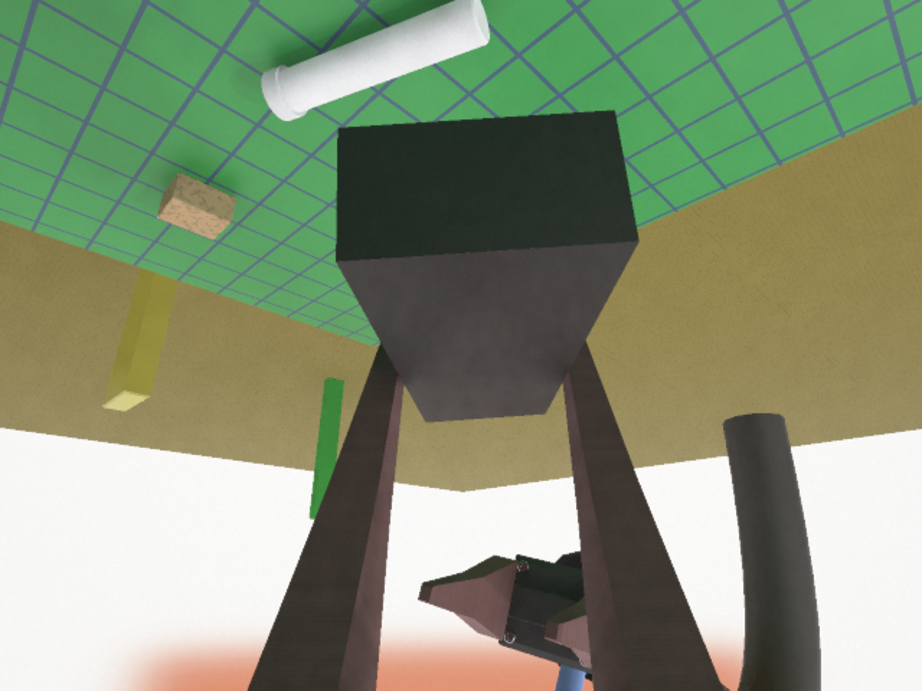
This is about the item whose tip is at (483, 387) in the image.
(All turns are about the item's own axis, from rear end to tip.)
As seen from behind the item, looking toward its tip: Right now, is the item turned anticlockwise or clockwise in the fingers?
Anticlockwise
